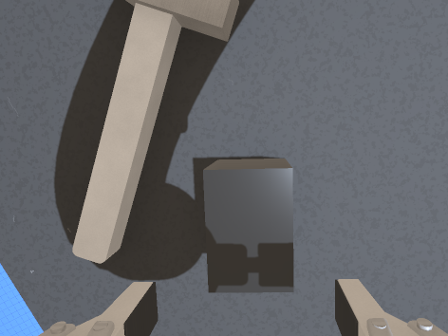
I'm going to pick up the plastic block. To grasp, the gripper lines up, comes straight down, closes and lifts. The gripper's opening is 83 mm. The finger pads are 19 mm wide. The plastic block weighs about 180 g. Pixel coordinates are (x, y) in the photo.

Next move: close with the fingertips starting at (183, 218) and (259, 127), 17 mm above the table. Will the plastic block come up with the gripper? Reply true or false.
false
